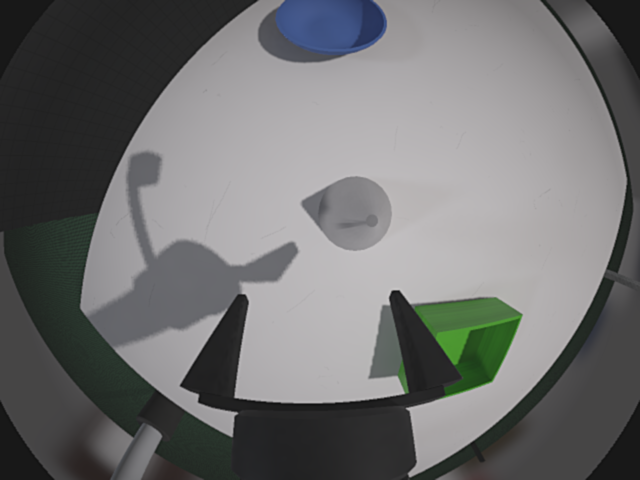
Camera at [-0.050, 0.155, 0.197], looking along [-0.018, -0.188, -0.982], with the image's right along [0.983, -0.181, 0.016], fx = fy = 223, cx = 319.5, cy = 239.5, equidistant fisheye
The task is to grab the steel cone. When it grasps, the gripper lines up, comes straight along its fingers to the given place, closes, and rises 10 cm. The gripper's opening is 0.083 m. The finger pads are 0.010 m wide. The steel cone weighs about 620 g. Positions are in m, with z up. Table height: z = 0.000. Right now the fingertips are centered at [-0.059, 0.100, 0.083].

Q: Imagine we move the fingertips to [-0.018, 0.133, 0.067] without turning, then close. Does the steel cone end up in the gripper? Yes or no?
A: No
